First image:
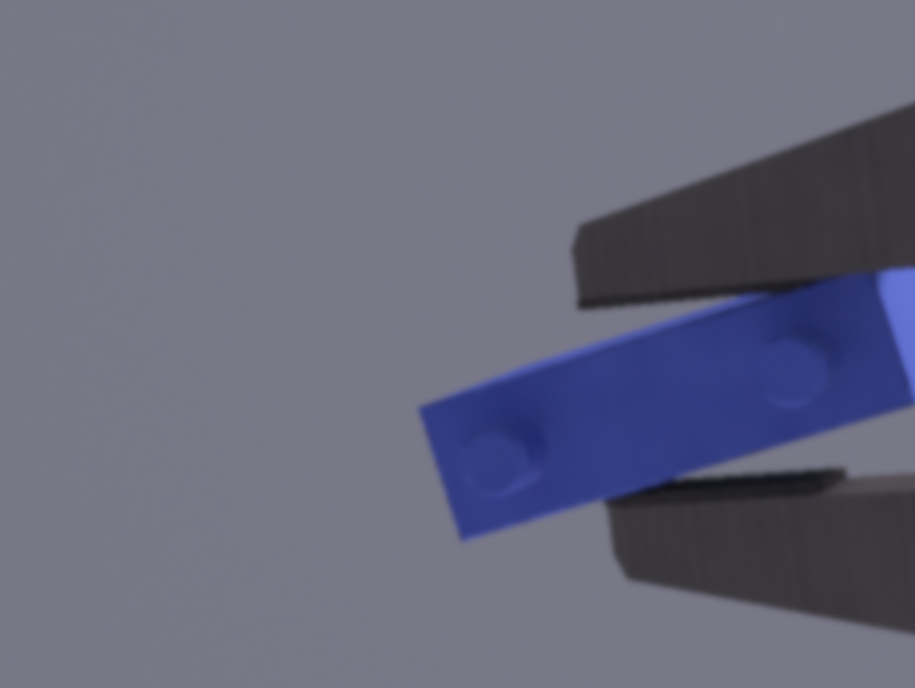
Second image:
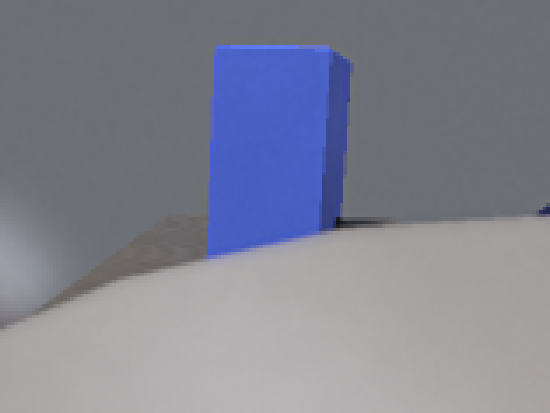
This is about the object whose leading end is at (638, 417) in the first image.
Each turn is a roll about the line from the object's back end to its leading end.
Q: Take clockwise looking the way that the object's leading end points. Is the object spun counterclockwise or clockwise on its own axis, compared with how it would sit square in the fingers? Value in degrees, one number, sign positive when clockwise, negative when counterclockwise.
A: 11

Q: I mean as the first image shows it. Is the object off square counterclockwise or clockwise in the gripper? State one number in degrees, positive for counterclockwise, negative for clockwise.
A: 11

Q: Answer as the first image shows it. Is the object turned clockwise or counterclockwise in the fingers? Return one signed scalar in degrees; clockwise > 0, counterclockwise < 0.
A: -11

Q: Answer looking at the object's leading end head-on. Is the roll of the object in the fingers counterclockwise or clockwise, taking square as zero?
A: counterclockwise
